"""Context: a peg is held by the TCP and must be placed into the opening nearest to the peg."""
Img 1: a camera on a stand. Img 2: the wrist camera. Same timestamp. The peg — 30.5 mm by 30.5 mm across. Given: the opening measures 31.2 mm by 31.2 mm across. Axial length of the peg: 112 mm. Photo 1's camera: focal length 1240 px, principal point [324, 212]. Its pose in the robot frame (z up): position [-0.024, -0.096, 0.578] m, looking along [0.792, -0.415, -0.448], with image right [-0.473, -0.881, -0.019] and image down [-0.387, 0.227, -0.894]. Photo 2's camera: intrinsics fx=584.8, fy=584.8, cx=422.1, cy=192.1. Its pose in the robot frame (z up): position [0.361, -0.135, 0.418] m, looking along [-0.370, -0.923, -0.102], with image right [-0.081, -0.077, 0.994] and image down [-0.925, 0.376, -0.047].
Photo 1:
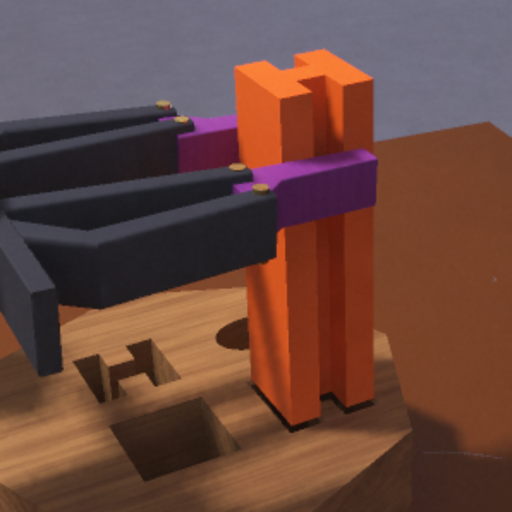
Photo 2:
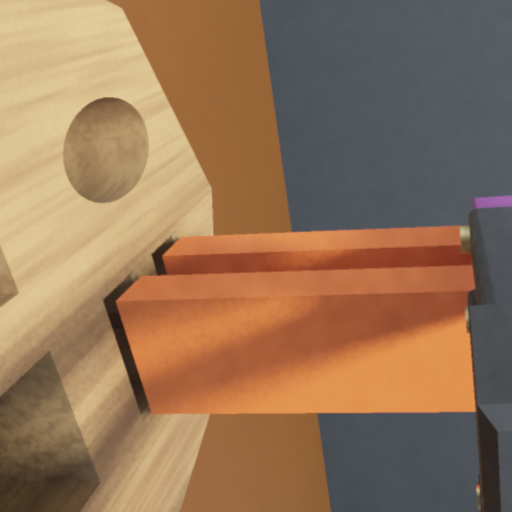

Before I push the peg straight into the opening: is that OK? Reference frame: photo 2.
Yes. It's lined up and straight, so slide it straight in.

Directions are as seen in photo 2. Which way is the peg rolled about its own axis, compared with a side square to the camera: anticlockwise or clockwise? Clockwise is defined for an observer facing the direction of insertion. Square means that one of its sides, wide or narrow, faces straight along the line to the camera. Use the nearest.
anticlockwise
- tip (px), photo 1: [311, 388]
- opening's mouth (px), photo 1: [312, 392]
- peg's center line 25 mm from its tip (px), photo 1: [310, 324]
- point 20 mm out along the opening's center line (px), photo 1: [310, 342]
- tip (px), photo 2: [167, 320]
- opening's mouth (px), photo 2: [160, 320]
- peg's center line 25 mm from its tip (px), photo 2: [266, 317]
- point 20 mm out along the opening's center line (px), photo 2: [239, 318]
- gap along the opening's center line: 2 mm
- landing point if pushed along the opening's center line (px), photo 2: [160, 320]
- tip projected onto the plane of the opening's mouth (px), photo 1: [311, 392]

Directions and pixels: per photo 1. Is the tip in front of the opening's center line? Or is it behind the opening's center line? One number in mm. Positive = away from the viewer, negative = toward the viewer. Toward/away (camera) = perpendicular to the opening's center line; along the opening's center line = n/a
0

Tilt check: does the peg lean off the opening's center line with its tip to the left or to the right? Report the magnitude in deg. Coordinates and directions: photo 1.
0°
